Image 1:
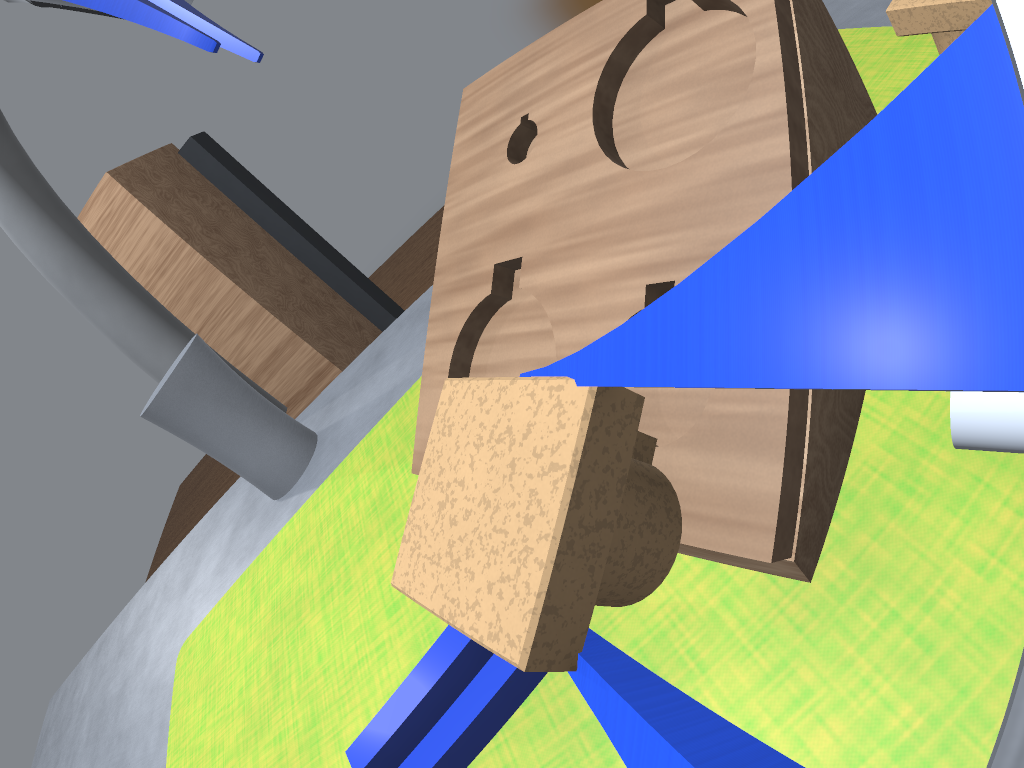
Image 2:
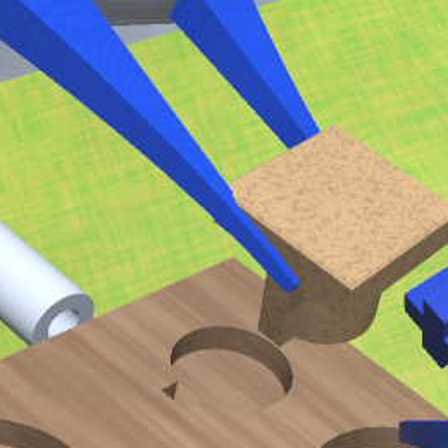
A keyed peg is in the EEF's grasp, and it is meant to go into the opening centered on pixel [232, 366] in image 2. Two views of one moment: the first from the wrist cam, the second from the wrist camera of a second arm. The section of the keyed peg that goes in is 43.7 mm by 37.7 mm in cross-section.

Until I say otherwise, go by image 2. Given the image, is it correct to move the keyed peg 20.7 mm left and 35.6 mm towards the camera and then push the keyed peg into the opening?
Not yet. Swing the keyed peg's tail end 4.5 degrees right and 9.7 degrees away from the camera, pivoting on its leading end. Then make that move, and push it straight in.
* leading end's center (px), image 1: x=622, y=533
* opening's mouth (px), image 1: x=653, y=374
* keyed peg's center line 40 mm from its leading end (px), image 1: x=498, y=505
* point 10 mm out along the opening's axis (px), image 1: x=628, y=369
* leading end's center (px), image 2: x=320, y=303
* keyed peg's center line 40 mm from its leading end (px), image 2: x=339, y=214
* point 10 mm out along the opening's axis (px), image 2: x=239, y=342
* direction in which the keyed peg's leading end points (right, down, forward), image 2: [-0.20, 0.65, 0.73]
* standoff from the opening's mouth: 6.7 mm
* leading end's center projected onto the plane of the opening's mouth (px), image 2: x=315, y=318
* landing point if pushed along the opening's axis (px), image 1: x=639, y=531
